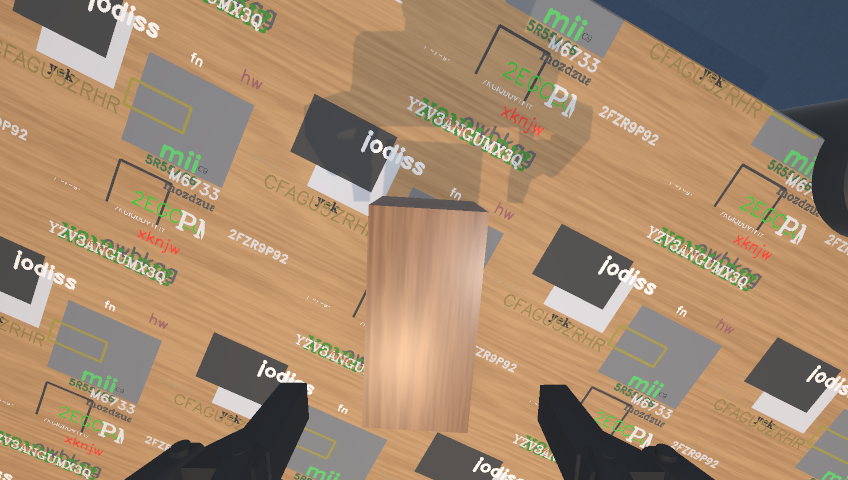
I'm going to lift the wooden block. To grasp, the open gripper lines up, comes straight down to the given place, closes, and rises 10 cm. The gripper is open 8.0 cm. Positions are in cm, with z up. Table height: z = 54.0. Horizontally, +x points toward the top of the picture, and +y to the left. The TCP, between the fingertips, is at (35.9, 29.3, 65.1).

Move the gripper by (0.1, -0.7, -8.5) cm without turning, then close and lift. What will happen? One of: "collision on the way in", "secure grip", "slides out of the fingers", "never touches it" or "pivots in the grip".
secure grip

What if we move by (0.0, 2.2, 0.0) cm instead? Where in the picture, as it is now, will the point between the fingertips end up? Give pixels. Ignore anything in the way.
(360, 401)
